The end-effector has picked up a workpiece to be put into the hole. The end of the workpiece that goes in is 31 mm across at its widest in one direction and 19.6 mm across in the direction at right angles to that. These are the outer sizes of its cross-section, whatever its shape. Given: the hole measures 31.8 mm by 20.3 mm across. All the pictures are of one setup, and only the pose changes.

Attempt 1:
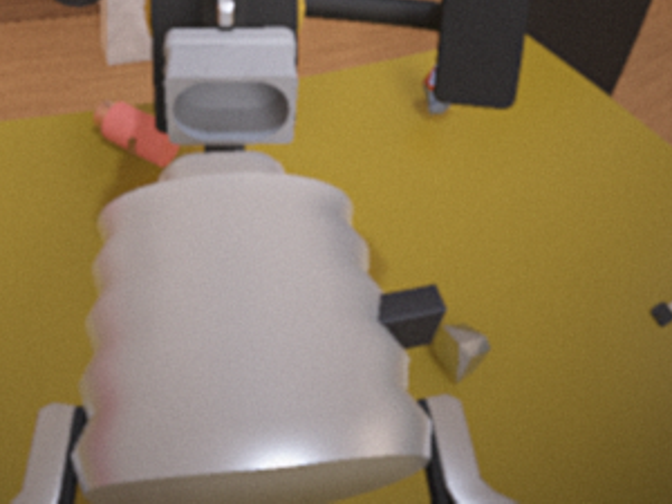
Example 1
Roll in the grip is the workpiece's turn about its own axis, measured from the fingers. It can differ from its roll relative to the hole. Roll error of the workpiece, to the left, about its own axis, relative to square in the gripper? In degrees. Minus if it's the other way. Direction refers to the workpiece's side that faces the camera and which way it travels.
0
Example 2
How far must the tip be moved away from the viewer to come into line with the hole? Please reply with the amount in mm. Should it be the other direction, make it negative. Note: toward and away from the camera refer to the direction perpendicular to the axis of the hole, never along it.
-5.0
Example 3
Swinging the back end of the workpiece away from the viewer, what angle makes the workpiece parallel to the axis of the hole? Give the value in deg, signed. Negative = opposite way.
3
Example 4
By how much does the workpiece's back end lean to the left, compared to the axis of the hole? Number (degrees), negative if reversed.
-5
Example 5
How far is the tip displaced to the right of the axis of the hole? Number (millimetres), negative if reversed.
-2.6
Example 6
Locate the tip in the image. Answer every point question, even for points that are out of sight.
[221, 181]
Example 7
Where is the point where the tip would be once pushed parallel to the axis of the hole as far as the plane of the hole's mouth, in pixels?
[221, 126]
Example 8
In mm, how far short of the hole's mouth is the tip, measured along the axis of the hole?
21.4 mm

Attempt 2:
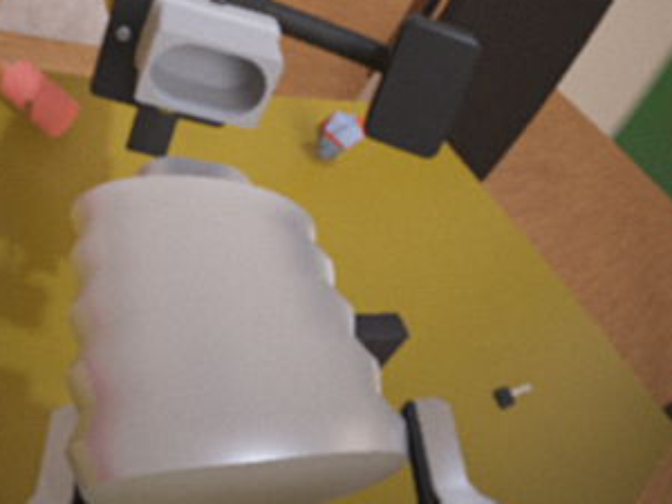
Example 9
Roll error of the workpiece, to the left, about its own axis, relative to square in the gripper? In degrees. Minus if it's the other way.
-19
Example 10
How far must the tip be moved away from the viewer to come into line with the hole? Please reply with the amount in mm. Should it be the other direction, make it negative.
-16.2
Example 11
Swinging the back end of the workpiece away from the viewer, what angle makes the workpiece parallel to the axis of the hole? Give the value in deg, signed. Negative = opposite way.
4
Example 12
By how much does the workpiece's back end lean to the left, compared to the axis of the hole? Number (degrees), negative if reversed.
-7
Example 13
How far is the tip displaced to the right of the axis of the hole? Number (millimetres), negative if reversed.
-5.6
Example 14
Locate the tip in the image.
[190, 189]
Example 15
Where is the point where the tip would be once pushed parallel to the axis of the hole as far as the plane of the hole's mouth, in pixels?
[189, 130]
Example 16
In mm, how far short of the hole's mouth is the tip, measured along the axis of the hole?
23.7 mm

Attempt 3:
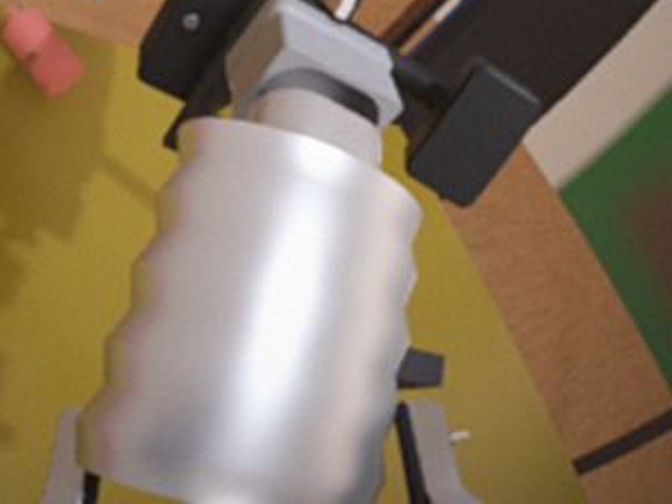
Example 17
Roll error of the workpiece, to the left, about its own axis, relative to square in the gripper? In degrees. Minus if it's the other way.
-29
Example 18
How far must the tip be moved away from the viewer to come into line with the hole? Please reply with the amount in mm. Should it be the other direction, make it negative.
4.1
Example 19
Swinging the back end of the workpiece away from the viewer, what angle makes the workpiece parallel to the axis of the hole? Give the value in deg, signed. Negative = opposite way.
-13
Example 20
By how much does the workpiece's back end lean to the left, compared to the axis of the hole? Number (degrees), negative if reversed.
17
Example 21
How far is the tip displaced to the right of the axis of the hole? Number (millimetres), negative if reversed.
-0.8
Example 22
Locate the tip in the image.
[317, 125]
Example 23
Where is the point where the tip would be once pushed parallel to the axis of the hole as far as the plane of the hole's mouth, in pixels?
[312, 100]
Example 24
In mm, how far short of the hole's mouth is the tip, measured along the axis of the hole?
8.9 mm
